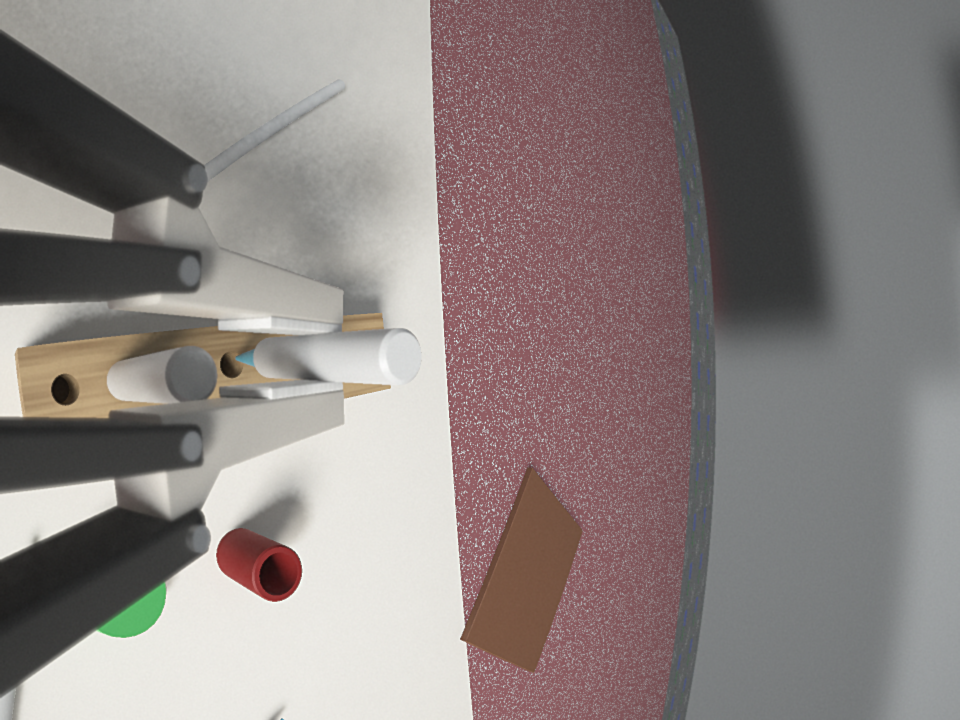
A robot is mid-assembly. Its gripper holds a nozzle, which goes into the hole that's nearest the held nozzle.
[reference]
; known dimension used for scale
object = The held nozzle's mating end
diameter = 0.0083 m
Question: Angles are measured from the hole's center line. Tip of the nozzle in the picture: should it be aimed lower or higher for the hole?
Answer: lower

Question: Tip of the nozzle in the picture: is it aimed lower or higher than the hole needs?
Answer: higher

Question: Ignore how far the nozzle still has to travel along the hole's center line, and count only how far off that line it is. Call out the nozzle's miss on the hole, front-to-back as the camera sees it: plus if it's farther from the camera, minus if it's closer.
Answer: +2 mm

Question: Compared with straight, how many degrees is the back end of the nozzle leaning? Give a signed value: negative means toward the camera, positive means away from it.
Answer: -3°

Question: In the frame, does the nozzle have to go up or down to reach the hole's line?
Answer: It has to go down in the frame.

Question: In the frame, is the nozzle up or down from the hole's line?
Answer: It's up from the line in the frame.

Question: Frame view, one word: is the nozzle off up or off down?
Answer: up
